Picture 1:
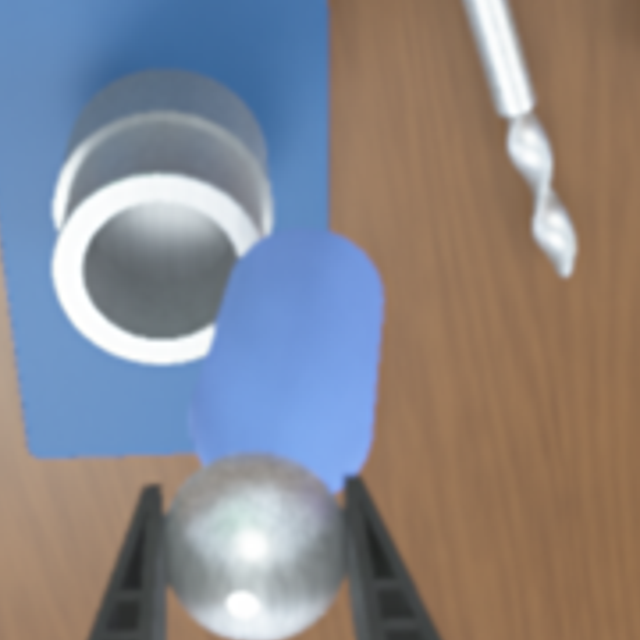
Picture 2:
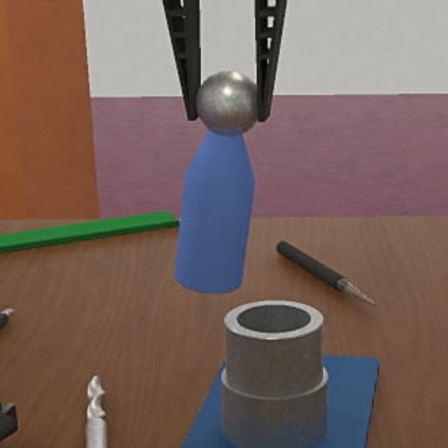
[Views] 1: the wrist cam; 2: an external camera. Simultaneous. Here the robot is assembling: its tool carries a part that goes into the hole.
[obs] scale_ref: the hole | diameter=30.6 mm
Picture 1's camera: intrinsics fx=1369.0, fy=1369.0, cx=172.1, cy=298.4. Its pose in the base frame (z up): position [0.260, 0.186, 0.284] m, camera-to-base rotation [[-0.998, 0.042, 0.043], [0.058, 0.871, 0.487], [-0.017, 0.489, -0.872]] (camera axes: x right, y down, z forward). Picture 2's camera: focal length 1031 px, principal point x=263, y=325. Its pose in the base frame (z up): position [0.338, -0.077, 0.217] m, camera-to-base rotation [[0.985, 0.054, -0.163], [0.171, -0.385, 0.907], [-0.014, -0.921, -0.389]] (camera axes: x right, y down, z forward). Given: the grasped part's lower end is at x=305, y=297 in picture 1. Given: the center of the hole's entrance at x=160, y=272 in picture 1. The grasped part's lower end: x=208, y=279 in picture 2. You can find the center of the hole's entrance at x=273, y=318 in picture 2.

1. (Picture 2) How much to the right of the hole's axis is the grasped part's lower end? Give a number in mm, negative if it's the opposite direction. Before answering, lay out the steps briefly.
Leading end at x=208, y=279, hole at x=273, y=318
Gap along the axis ≈ 16.7 mm
Pushed straight in, it lands at x=209, y=317
Its miss has a component of 64.2 px left
Scale that way ≈ 2.44 px/mm
Offset = 64.2 / 2.44 = 26.3 mm
Answer: -26.3
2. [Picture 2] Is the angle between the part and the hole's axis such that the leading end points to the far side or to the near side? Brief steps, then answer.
If it were straight, the part would be seen about 70° from end-on
It's seen about 65° from end-on
Its rear end leans 70 - 65 = 5° to the near side, so its leading end points to the far side
Answer: far side
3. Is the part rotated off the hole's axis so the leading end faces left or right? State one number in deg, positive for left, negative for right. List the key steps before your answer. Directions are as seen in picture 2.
Leading end at x=208, y=279
50 mm back along its center line: x=222, y=161
If it were straight, that would be at x=203, y=157
The difference has a component of 18.6 px right
At about 2.6 px/mm, that's 18.6 / 2.6 = 7.2 mm
Its rear end leans asin(7.2 / 50) = 8° that way, so its leading end points left
Answer: +8
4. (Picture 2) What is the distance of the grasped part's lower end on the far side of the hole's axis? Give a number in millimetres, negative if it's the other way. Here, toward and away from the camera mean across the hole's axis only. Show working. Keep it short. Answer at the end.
Picture 2: leading end at x=208, y=279, hole at x=273, y=318
Picture 1: leading end at x=305, y=297, hole at x=160, y=272
Let g be the gap along the axis, d the offset away from picture 2's camera, and s the offset to the right in picture 2
s ≈ -26.3 mm
In picture 2 it looks 16.0 mm out along the axis: 0.92 g + 0.38 d + 0.01 s = 16.0
In picture 1 it looks 2.9 mm out along the axis: 0.47 g + 0.84 d + 0.27 s = 2.9
Solving: g = 16.6 mm, d = 2.6 mm
Answer: +2.6
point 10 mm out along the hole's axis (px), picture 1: x=159, y=298
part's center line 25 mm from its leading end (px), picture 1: x=291, y=366
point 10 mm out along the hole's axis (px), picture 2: x=273, y=295
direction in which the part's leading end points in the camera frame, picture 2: [-0.13, 0.88, 0.45]
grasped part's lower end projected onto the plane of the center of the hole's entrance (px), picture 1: x=299, y=253
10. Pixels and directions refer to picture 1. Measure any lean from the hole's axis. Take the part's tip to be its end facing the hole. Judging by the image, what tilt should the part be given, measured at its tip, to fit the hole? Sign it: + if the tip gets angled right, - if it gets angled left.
-9°
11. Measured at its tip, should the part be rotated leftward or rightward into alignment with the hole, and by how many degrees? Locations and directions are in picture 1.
Leftward, 9°
